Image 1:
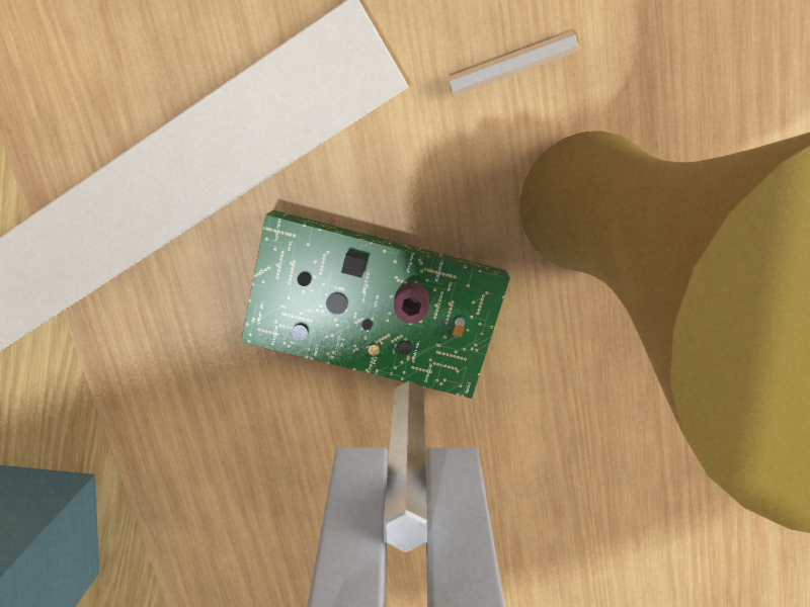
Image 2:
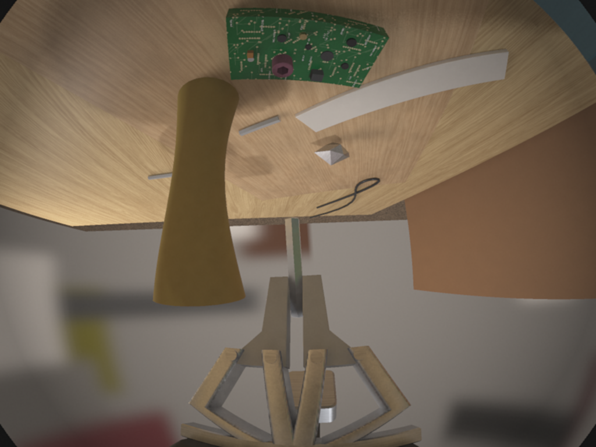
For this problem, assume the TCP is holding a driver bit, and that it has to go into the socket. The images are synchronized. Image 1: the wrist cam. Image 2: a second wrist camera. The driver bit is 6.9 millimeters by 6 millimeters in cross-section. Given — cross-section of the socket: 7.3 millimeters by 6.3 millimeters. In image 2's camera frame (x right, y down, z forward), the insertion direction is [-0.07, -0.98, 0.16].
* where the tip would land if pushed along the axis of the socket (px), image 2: [284, 78]
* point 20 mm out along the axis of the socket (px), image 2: [283, 94]
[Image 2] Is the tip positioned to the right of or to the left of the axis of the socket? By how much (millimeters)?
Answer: right, 1 mm
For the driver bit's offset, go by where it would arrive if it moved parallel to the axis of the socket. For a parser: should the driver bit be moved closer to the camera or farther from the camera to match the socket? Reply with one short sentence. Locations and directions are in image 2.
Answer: It should be moved closer to the camera.
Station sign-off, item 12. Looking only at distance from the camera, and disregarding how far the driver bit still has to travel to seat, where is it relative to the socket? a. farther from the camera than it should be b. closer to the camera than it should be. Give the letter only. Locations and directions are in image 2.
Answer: a
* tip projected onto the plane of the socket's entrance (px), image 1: [411, 288]
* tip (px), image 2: [292, 218]
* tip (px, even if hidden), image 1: [409, 395]
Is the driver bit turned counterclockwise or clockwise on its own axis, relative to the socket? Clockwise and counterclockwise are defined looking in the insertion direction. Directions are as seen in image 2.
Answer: counterclockwise
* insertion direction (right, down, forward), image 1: [0.01, -0.28, 0.96]
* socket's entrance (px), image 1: [411, 306]
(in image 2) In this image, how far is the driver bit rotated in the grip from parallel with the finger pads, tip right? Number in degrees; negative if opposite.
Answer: 0
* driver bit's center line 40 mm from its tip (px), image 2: [297, 307]
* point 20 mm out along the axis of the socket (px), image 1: [410, 324]
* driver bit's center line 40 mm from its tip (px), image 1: [405, 514]
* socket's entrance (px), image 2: [282, 70]
